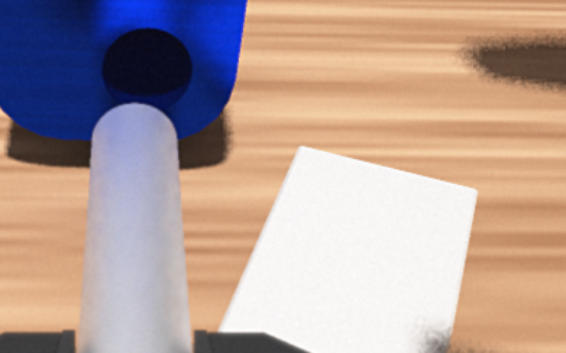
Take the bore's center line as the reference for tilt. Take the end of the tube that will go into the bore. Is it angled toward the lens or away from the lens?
Away from the lens

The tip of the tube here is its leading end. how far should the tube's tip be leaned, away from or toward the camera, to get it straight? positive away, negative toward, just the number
-4.5°

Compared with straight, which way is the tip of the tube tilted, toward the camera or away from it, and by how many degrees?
Away from the camera, 4.5°

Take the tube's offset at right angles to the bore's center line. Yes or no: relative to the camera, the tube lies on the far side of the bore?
Yes

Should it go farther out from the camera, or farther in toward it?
Farther in toward the camera, 4.4 mm.

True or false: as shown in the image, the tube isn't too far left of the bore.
False

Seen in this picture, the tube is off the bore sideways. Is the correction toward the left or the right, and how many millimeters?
Toward the right, 1.8 mm

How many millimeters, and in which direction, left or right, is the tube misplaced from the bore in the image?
1.8 mm, left
